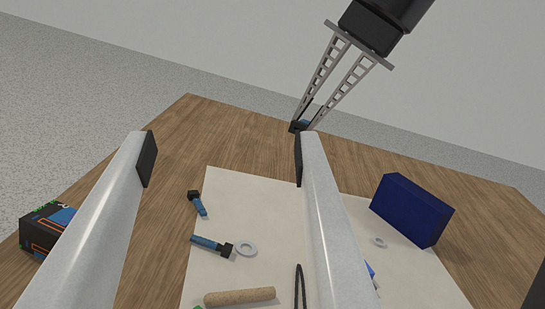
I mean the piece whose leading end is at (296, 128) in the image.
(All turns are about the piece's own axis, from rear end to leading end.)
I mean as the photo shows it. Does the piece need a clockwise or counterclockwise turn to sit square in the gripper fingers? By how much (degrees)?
16° clockwise

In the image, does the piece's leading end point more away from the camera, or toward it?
Toward
